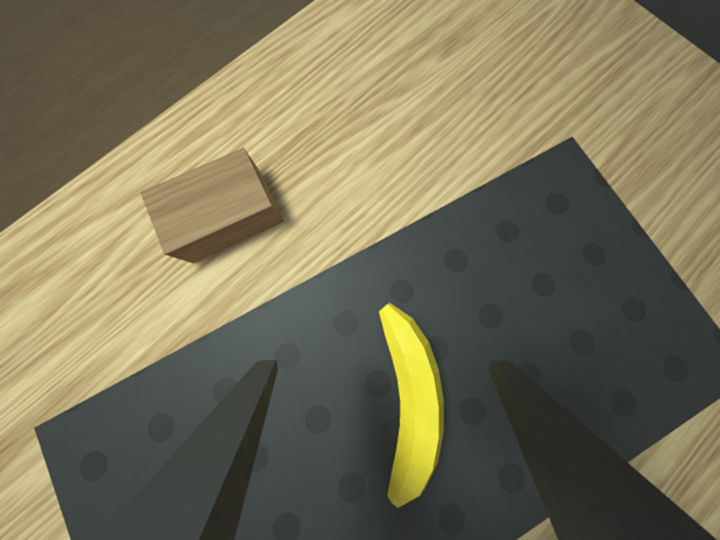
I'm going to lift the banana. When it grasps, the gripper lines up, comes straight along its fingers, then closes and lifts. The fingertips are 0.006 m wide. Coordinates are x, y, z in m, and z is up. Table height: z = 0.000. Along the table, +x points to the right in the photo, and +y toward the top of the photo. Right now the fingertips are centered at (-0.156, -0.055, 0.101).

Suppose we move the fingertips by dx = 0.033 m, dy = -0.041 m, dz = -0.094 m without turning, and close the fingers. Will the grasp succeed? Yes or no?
Yes
